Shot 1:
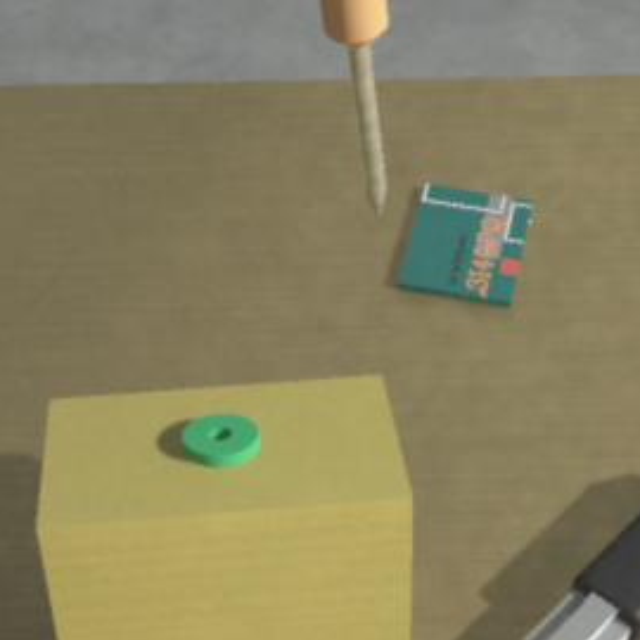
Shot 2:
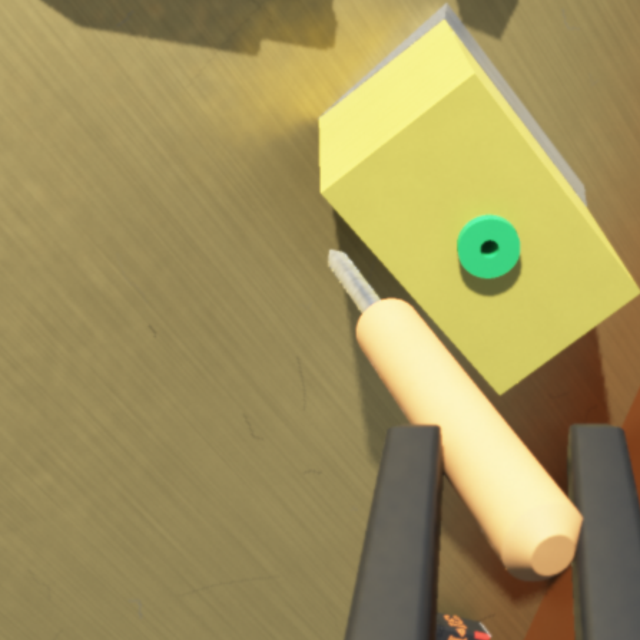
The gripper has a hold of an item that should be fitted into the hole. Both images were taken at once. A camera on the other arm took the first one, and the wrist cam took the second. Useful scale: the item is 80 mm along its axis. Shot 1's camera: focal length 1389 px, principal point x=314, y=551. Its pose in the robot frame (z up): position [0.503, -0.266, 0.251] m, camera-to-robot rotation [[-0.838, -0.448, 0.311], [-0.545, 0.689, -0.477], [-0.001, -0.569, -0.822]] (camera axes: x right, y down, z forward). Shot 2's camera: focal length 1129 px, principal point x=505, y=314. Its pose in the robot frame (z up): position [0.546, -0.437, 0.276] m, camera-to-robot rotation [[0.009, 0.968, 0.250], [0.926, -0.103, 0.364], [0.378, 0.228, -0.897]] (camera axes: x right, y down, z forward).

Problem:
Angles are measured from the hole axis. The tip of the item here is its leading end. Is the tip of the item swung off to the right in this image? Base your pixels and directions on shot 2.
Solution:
No.

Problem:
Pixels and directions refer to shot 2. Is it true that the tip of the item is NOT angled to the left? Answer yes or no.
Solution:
no

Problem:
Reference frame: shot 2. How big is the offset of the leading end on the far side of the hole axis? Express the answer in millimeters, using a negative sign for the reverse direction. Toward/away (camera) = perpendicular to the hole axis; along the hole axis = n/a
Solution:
-16

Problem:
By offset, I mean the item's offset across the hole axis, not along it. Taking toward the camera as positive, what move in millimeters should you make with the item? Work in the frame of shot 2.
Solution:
-16 mm
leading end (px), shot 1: x=378, y=215
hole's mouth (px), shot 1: x=220, y=433
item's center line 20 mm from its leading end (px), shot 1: x=363, y=91
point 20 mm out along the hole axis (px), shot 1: x=210, y=311
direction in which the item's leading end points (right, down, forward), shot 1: [0.13, 0.63, 0.76]
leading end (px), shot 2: x=330, y=251
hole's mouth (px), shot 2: x=489, y=248
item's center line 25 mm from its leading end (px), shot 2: x=377, y=315
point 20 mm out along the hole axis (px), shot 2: x=507, y=294
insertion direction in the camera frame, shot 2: [-0.15, -0.42, 0.90]
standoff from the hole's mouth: 25 mm
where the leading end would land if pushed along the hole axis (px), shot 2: x=328, y=195
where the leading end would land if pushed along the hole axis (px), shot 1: x=378, y=367
